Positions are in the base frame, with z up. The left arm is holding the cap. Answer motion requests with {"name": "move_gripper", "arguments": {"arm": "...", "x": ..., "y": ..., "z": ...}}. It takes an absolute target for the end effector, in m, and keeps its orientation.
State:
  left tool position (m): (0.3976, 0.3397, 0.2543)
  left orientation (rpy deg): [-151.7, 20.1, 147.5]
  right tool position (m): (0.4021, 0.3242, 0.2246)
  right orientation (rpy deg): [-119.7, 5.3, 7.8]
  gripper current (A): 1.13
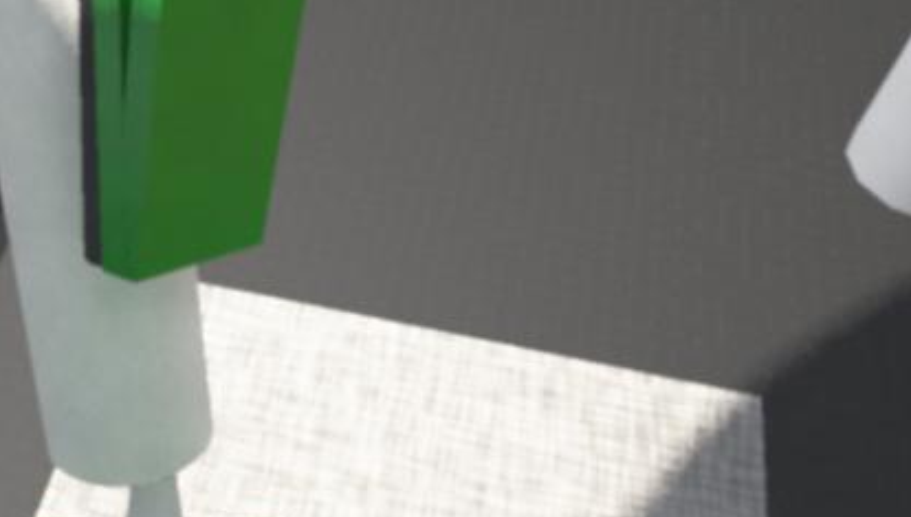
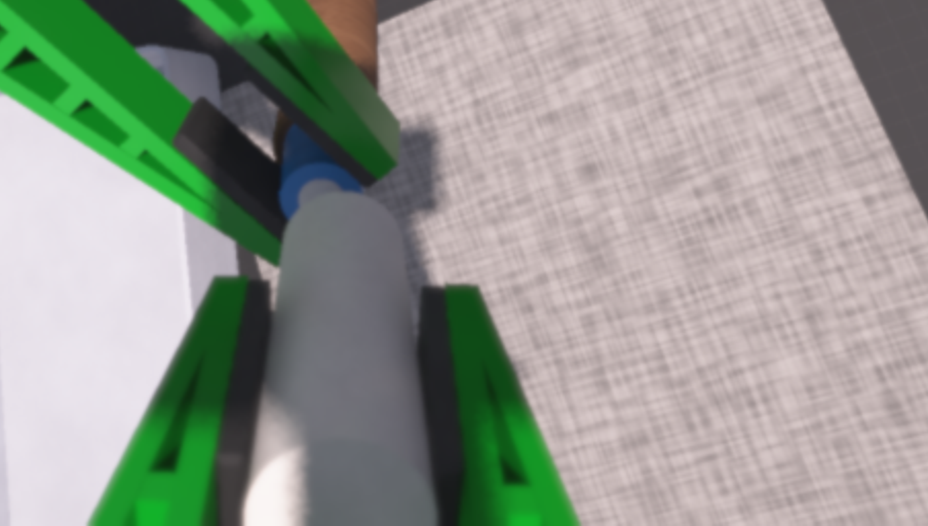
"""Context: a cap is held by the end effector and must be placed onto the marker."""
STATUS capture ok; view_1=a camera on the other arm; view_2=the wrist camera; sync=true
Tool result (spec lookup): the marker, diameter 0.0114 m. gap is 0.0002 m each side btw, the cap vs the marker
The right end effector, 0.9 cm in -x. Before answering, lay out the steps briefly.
Now at (0.4021, 0.3242, 0.2246)
Move by (-0.0090, 0.0000, 0.0000)
x: 0.4021 - 0.0090 = 0.3931
y: 0.3242 + 0.0000 = 0.3242
z: 0.2246 + 0.0000 = 0.2246
Final answer: {"name": "move_gripper", "arguments": {"arm": "right", "x": 0.3931, "y": 0.3242, "z": 0.2246}}
